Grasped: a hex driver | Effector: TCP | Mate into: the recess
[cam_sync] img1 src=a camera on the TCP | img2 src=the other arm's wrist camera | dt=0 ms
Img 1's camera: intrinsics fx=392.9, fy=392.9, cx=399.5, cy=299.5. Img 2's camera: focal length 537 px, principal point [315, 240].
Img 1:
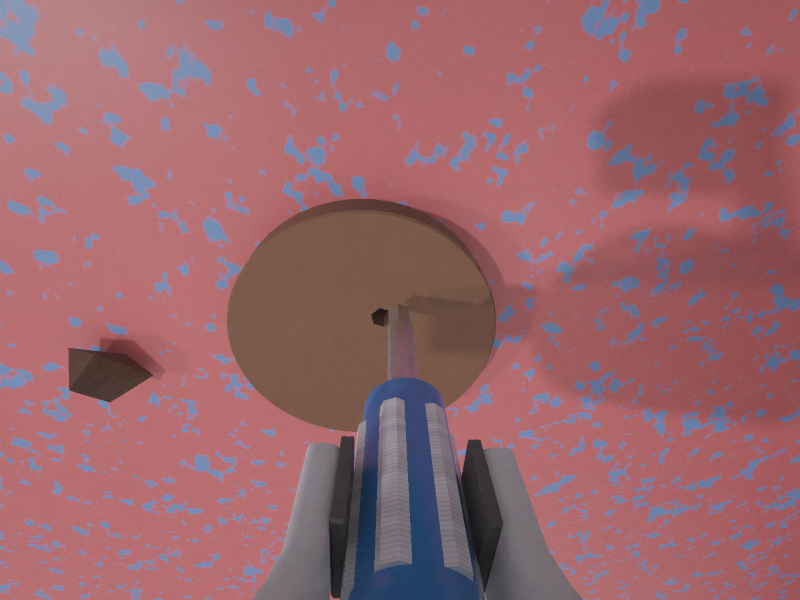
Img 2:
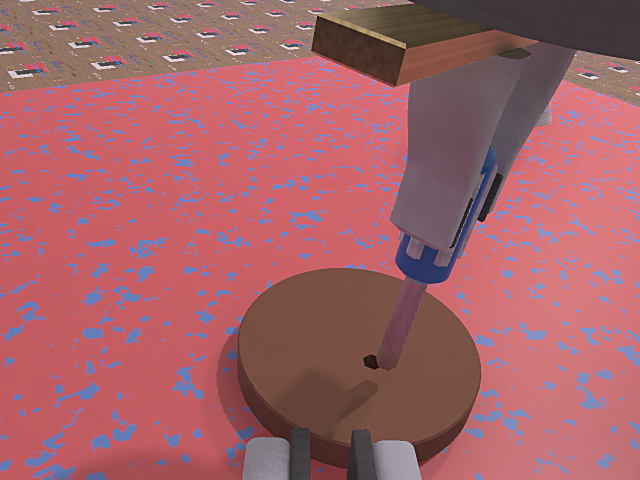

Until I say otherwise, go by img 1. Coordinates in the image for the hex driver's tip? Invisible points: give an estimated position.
[399, 313]
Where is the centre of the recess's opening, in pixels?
[381, 317]
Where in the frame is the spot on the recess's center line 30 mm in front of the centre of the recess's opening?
[384, 376]
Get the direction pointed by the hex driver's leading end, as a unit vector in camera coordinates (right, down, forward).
[-0.02, -0.43, 0.90]
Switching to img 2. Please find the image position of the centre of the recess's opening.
[372, 361]
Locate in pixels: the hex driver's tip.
[385, 363]
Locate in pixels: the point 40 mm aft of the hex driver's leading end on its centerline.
[418, 275]
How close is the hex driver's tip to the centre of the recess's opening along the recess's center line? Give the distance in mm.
8.5 mm
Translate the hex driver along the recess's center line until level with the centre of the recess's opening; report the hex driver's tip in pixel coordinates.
[381, 380]
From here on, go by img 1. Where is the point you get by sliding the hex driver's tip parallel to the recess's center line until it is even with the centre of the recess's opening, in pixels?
[398, 299]
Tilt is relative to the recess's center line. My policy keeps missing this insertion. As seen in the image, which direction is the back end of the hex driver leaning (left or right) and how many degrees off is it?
Left, 2 degrees
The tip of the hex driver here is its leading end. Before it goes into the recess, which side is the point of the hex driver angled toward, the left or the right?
It's angled toward the right.
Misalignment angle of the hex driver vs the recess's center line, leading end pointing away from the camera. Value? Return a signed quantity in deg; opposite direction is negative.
+4
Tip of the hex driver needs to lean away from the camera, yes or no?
No
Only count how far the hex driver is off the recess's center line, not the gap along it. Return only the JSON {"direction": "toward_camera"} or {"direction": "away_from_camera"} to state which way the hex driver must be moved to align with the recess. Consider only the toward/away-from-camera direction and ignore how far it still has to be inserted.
{"direction": "away_from_camera"}
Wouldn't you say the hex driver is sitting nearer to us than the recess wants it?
Yes
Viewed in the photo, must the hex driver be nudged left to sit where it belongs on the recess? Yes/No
Yes
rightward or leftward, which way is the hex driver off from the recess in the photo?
rightward
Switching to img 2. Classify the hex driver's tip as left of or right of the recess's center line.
right
